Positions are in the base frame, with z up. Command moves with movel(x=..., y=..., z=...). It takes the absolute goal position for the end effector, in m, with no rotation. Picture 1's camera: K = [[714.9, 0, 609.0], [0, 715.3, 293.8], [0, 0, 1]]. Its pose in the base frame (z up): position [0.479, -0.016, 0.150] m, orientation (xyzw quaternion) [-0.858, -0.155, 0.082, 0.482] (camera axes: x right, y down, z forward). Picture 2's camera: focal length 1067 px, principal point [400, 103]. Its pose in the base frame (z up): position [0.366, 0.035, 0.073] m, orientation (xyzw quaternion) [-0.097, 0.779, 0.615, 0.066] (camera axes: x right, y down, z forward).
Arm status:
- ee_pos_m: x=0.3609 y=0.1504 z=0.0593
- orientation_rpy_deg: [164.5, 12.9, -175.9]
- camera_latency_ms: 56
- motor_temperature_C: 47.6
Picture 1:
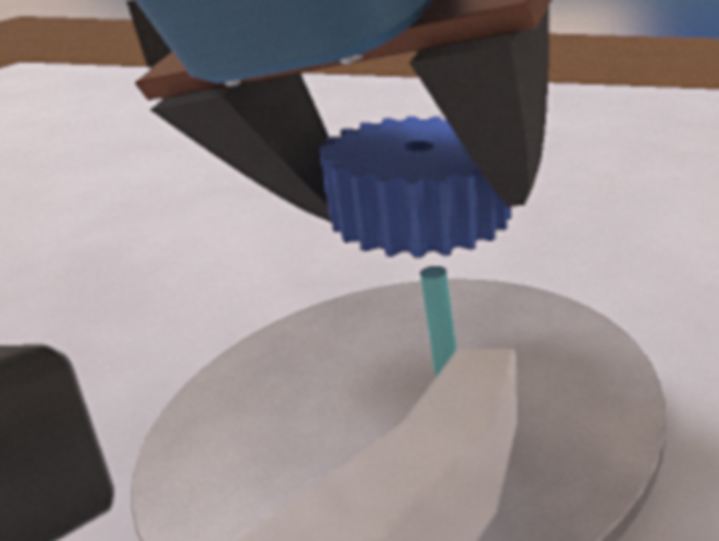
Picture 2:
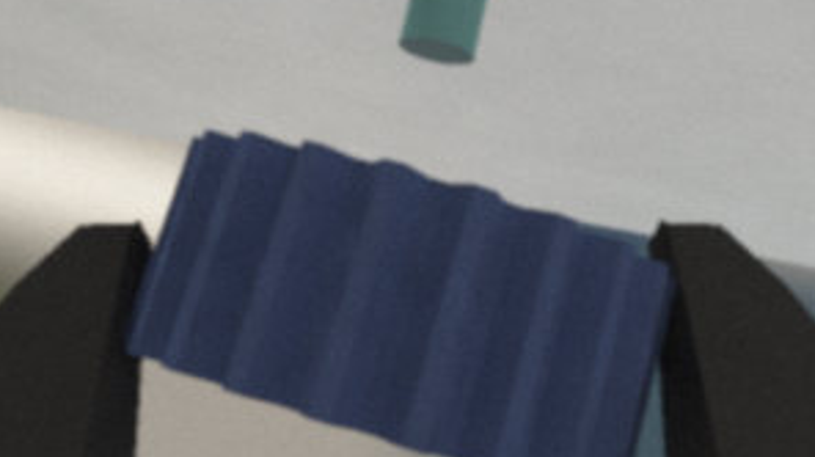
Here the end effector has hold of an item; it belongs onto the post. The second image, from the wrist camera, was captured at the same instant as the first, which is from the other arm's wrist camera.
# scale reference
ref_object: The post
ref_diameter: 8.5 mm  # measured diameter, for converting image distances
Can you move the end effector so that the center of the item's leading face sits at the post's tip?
movel(x=0.3643, y=0.1465, z=0.0423)
